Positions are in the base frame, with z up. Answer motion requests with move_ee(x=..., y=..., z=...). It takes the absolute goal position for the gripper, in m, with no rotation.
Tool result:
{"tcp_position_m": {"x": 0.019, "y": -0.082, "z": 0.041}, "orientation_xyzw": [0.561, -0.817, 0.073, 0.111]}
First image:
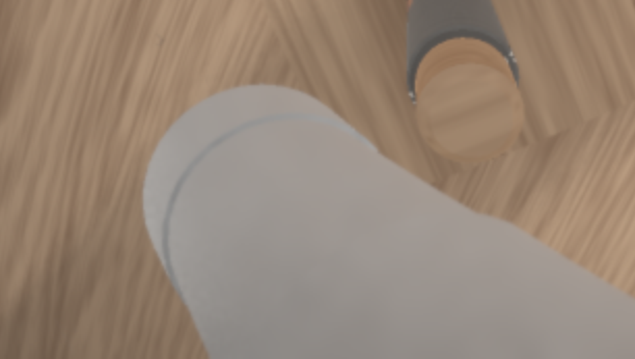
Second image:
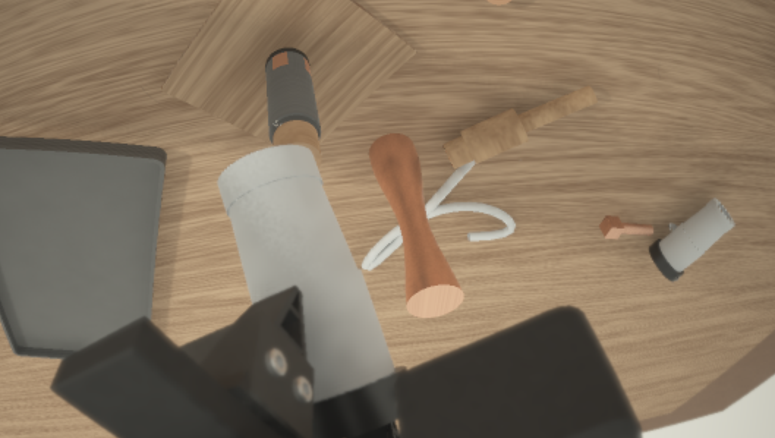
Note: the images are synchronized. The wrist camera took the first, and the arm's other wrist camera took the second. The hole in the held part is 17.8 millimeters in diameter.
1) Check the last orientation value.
[0.561, -0.817, 0.073, 0.111]
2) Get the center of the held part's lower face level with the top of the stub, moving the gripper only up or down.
move_ee(x=0.019, y=-0.082, z=0.011)
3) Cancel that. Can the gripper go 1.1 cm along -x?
move_ee(x=0.008, y=-0.082, z=0.041)
